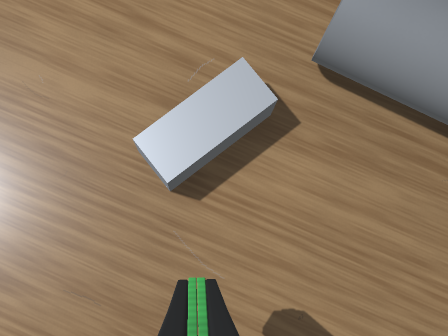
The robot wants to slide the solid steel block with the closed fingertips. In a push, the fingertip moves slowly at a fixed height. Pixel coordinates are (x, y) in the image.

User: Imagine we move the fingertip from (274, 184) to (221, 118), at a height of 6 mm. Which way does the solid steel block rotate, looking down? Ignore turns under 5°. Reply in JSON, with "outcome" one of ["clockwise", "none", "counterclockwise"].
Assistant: {"outcome": "counterclockwise"}
